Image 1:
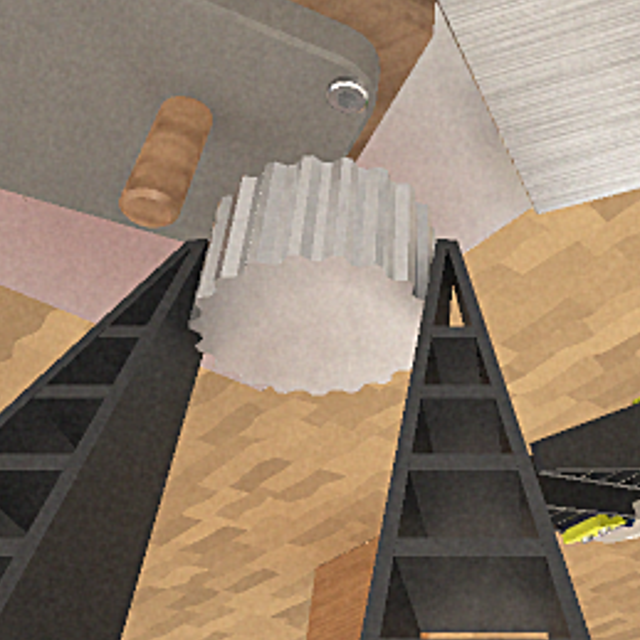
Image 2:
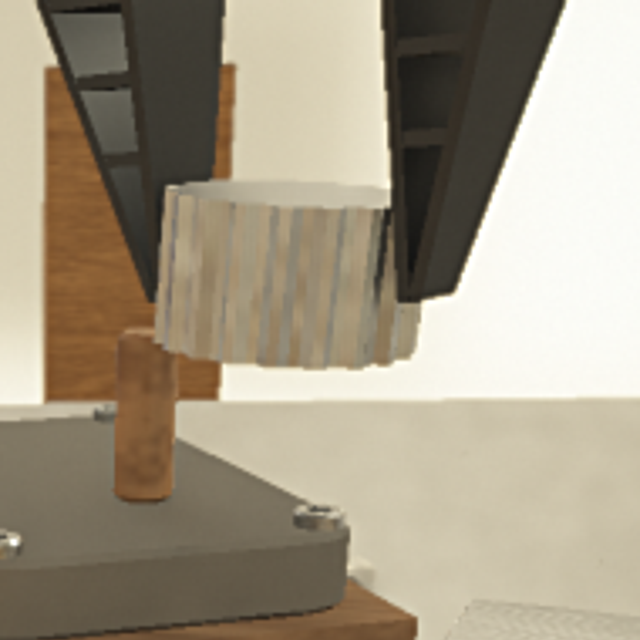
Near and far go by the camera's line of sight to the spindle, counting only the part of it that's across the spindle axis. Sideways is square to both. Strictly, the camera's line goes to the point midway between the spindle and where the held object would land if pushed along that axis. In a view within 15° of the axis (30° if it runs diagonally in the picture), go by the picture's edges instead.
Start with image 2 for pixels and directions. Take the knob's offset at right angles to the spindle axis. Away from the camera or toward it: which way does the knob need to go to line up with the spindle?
away
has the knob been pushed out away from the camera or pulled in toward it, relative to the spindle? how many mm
pulled in toward the camera, 18.5 mm
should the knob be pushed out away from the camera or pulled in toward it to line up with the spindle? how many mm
pushed out away from the camera, 18.5 mm
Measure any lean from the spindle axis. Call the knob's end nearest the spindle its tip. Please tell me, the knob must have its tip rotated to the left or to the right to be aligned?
To the right.
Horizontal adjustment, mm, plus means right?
-17.4 mm
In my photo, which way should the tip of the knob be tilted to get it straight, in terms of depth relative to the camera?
Toward the camera
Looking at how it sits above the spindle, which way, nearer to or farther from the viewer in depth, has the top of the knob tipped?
Toward the viewer
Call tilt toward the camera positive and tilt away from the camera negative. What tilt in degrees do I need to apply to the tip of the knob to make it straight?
+2°
